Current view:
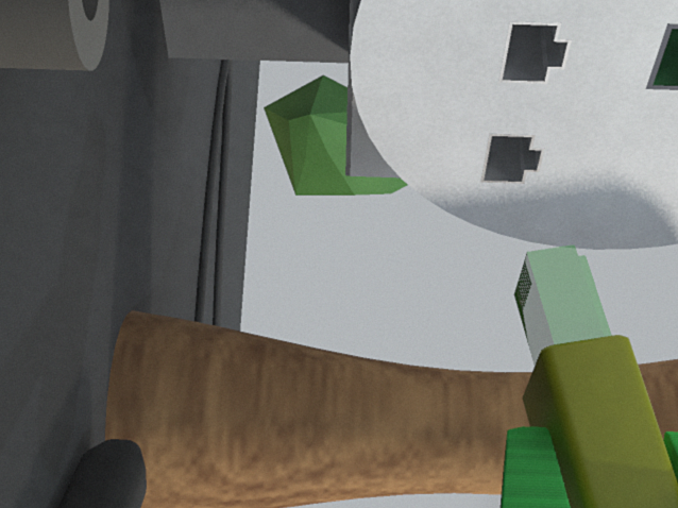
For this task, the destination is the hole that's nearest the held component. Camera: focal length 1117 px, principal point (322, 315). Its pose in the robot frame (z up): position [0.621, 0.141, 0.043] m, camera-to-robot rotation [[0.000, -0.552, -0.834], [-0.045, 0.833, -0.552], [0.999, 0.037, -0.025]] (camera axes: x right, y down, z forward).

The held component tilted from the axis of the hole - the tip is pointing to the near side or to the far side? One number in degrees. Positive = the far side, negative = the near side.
-8
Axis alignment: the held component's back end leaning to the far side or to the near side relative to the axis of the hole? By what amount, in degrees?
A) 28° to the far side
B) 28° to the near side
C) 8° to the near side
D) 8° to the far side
D
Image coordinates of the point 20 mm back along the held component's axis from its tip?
(582, 400)
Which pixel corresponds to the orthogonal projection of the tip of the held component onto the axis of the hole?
(546, 270)
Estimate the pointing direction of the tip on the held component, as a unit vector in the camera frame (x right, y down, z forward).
[-0.17, -0.87, 0.46]
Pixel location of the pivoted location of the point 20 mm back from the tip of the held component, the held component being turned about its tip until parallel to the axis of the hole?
(552, 395)
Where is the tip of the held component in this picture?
(542, 269)
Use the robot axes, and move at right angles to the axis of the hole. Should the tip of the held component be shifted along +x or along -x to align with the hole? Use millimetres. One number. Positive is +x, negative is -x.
-0.4
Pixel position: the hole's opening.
(529, 53)
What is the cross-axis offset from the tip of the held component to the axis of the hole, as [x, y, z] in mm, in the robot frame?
[-0.4, 0.0, 0.6]
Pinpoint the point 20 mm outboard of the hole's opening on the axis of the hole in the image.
(536, 147)
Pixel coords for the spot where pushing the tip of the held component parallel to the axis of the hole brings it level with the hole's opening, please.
(525, 51)
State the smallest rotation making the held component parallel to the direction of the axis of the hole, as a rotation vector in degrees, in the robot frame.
[-12, 0, -6]
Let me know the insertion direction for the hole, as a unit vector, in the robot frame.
[0.00, -1.00, 0.00]
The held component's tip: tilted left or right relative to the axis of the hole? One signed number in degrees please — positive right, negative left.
-11
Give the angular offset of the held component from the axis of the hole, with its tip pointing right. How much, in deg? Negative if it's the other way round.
-11
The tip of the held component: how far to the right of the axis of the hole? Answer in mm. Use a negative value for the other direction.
-0.5
